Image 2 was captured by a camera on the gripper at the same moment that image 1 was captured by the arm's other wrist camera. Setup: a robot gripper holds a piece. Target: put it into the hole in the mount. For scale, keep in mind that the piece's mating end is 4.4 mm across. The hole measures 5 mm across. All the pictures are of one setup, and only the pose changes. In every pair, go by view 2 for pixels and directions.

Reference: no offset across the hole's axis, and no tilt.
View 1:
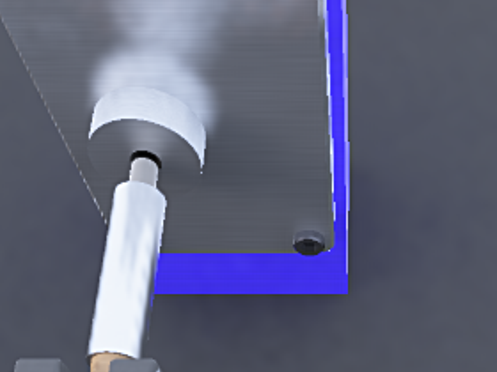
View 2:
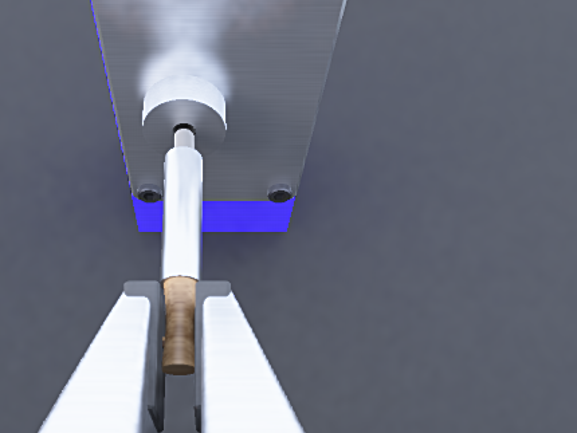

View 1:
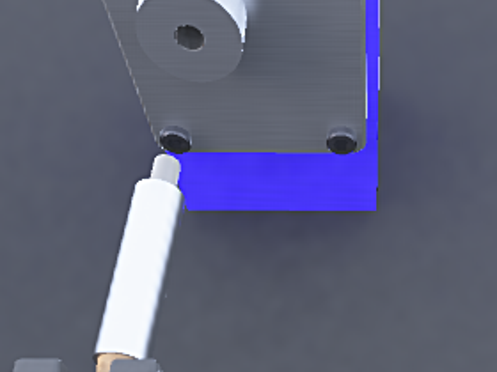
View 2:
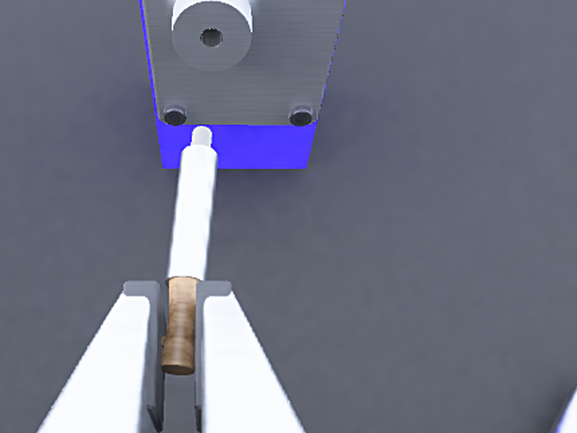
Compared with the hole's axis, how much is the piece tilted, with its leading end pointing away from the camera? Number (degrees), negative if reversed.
-1.0
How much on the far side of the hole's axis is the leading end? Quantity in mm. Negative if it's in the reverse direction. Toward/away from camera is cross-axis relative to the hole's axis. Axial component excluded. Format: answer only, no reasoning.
3.4
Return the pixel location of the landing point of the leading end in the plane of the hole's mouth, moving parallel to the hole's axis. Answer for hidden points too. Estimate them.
(205, 50)

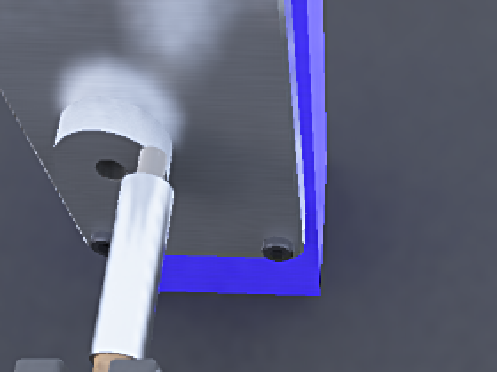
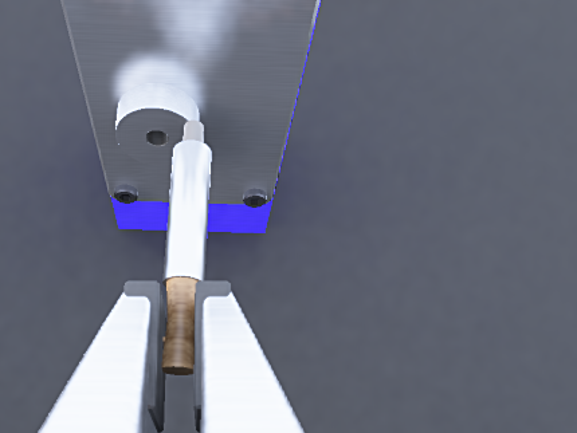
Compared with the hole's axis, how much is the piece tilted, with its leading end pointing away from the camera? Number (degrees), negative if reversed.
-2.3
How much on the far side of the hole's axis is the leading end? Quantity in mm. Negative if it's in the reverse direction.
-5.1
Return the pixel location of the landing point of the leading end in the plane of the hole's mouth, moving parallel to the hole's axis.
(194, 125)

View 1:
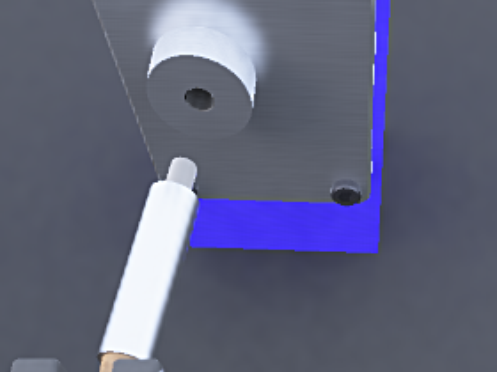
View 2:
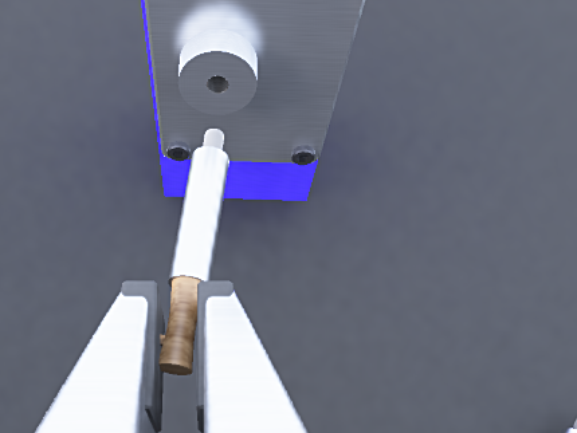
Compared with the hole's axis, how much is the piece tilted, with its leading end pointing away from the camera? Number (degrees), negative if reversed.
-0.6
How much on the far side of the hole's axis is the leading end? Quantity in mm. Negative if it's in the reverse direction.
-1.7
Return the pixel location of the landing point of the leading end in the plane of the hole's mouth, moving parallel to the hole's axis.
(217, 79)

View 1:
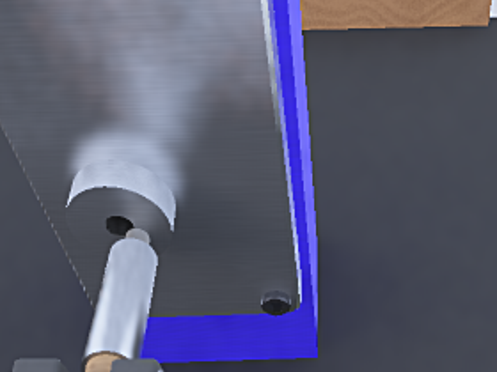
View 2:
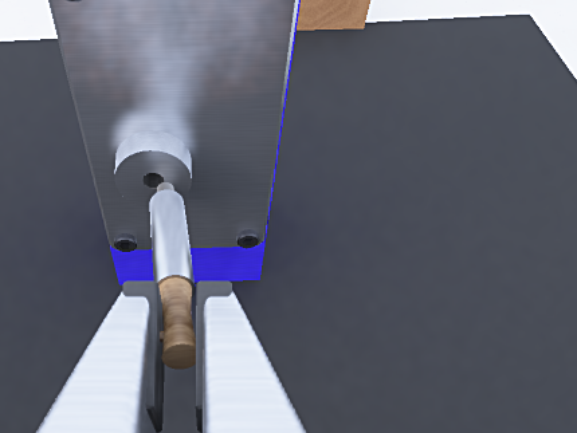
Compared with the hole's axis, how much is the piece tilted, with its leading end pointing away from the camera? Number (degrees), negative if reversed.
13.7
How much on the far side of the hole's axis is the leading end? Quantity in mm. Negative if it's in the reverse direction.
2.2
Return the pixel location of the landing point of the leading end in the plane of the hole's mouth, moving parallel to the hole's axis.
(165, 187)

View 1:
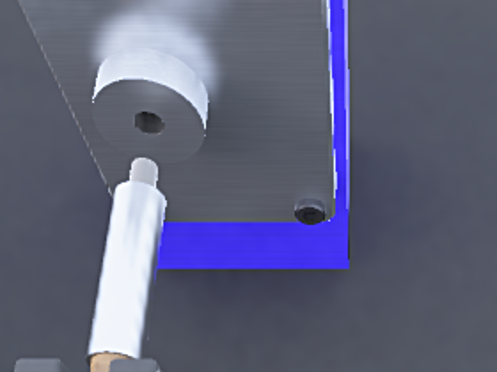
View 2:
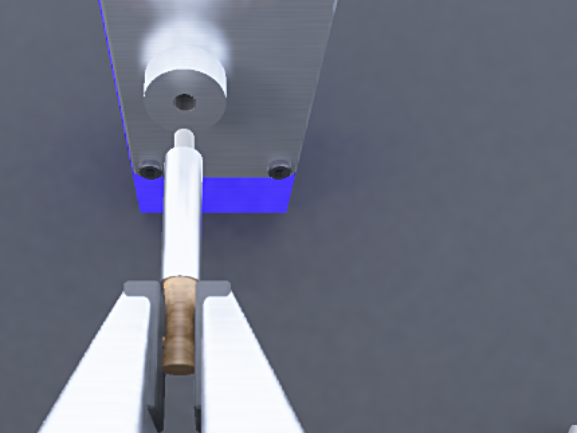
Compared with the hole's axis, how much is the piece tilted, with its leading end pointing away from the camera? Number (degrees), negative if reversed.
0.2
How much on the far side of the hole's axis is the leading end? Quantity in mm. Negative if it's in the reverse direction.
1.4
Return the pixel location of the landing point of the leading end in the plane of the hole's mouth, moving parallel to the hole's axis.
(184, 107)
